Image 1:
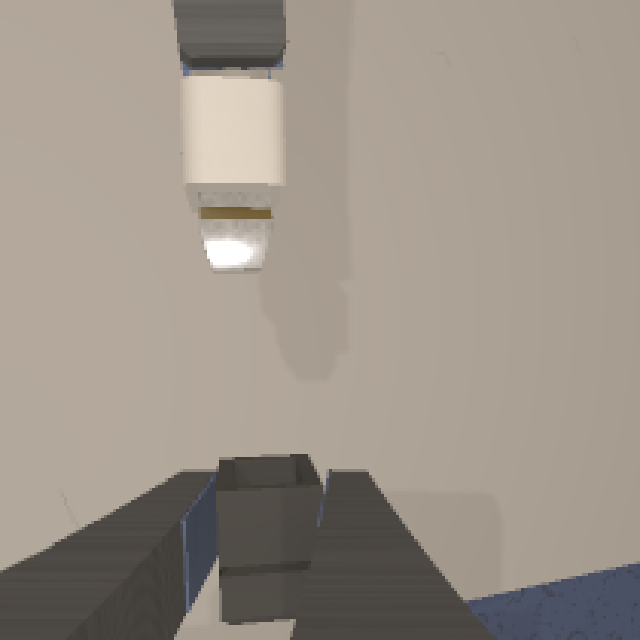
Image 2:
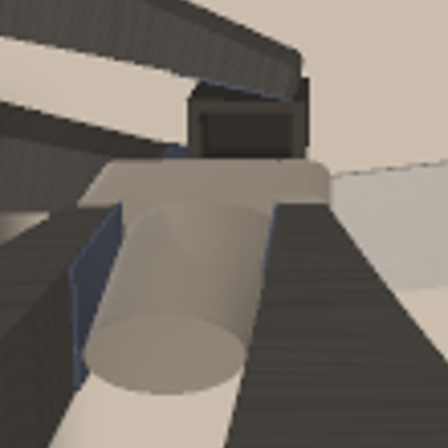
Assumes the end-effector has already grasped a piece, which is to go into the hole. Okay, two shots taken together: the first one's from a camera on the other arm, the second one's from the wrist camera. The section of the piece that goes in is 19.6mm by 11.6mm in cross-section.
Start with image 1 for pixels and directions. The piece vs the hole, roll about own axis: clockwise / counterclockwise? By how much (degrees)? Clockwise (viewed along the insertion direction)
1.0 degrees counterclockwise
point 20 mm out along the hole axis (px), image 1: (263, 362)
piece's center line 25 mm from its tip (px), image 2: (206, 235)
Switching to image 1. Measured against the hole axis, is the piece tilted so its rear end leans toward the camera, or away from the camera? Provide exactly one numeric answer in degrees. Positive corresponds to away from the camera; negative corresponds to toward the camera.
0.0
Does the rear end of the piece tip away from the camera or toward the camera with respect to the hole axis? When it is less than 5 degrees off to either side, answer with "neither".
neither
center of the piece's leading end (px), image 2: (225, 179)
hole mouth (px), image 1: (266, 470)
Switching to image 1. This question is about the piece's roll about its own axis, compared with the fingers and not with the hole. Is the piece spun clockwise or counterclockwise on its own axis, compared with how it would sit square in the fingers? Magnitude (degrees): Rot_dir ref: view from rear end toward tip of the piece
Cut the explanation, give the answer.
0.0 degrees
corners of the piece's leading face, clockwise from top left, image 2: (186, 158), (263, 158), (264, 200), (188, 200)
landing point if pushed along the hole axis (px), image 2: (245, 121)
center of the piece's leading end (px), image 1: (236, 270)
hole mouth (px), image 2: (246, 140)
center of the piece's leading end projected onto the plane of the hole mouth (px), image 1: (243, 472)
